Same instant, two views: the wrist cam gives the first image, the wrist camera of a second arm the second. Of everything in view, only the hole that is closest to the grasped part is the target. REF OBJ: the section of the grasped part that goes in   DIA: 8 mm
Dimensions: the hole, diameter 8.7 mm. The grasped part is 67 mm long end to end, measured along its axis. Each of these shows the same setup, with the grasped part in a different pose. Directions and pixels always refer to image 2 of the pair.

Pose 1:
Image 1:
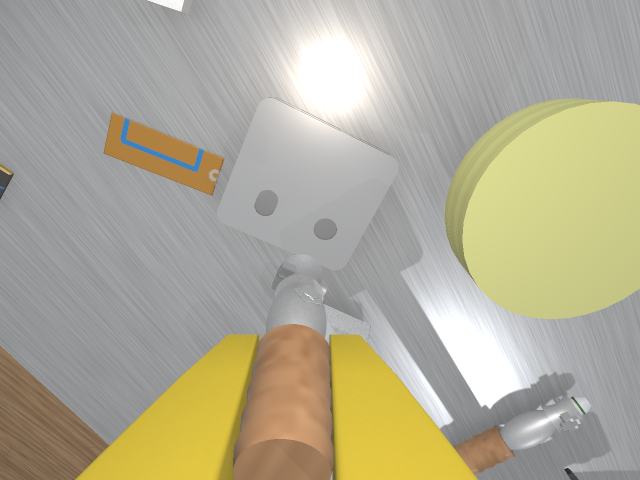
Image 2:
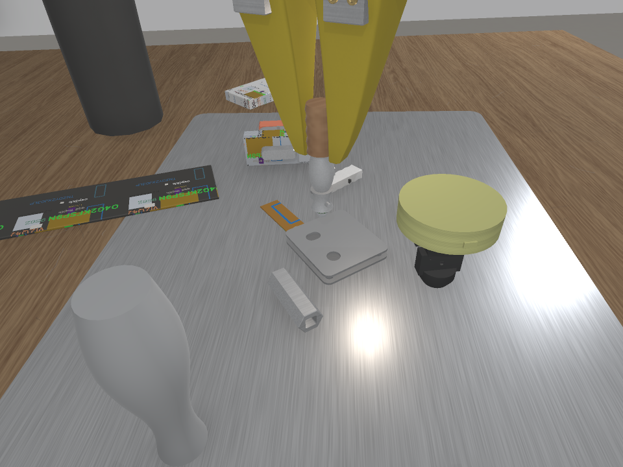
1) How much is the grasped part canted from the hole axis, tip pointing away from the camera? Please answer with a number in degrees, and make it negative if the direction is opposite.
0
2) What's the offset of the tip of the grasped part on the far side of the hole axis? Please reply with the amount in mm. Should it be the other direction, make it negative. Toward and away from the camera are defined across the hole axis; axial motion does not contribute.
3.5
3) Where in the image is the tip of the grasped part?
(322, 215)
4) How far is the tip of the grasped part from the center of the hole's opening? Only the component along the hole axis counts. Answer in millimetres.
28.9 mm

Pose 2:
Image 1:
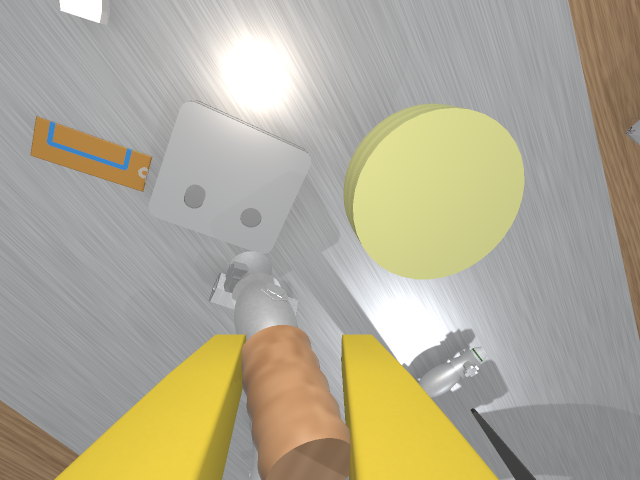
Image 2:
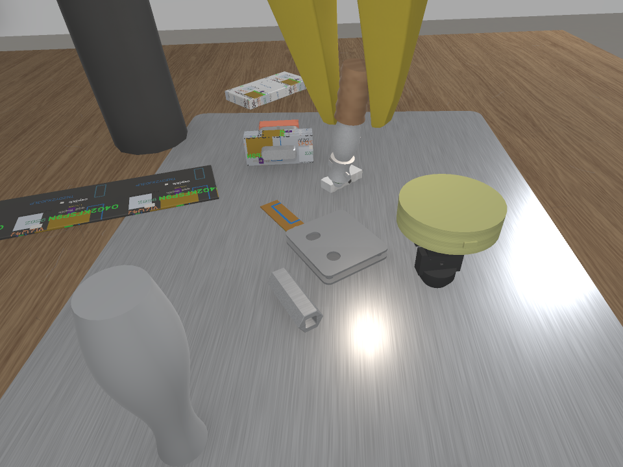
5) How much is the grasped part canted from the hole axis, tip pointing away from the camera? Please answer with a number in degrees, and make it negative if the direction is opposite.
6
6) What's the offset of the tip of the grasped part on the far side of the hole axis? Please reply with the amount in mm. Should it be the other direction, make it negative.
4.2
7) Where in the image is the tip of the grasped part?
(337, 184)
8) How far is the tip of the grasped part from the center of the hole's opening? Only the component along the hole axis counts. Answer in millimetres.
49.2 mm

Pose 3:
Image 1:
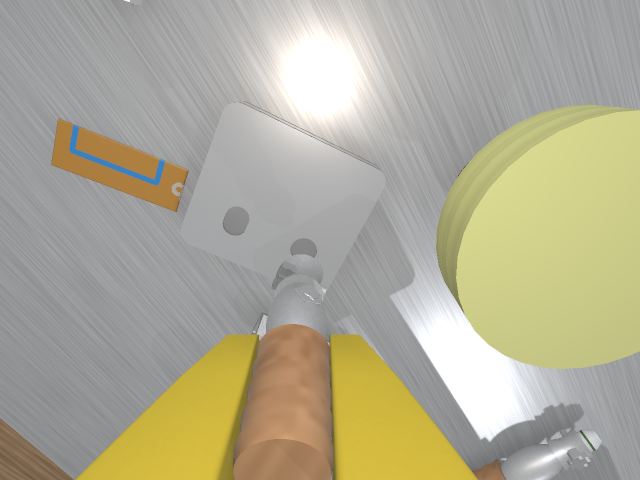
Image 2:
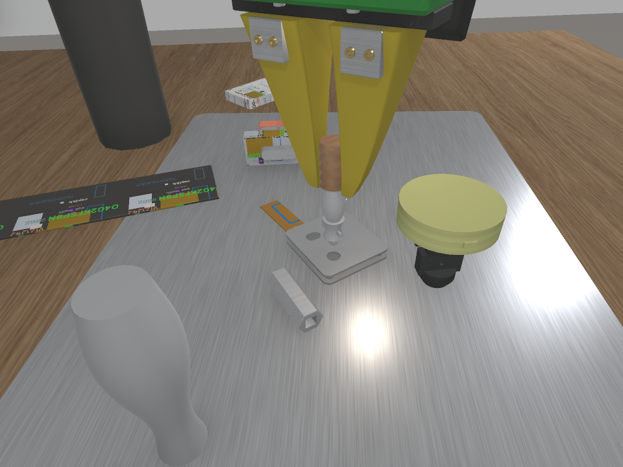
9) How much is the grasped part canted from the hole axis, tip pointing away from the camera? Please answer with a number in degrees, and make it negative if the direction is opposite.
0
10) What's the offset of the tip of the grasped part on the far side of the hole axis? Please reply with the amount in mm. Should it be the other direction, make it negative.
0.0
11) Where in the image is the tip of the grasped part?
(333, 242)
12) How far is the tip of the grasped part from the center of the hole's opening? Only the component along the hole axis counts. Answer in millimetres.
10.7 mm

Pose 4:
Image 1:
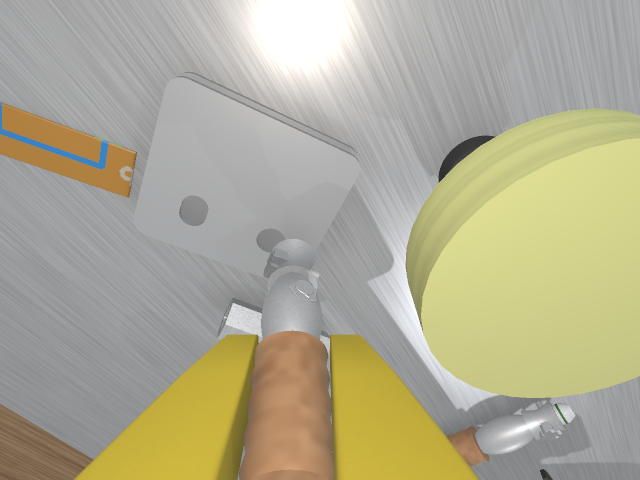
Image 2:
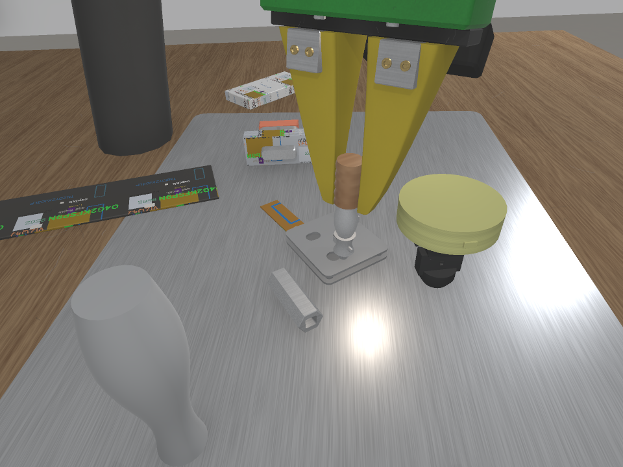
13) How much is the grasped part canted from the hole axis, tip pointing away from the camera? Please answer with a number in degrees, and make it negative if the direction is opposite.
1
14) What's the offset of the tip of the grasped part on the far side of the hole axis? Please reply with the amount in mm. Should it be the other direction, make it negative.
-3.5
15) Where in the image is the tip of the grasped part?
(343, 256)
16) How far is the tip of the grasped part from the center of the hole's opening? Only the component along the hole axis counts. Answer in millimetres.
2.5 mm

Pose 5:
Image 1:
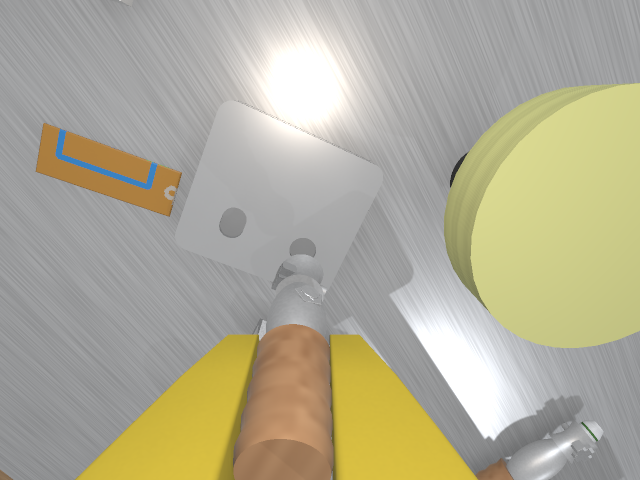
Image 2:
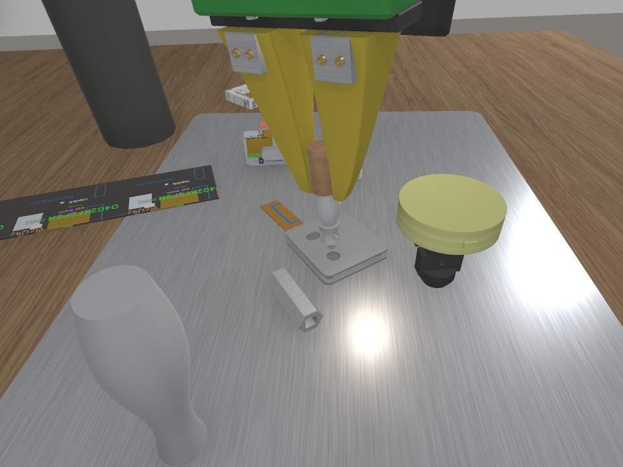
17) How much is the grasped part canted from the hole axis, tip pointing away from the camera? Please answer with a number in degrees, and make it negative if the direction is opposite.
0
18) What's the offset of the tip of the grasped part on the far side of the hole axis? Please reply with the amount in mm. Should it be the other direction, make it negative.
-0.9
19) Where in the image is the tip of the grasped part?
(331, 246)
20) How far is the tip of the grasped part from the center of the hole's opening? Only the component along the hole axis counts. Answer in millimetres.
8.6 mm
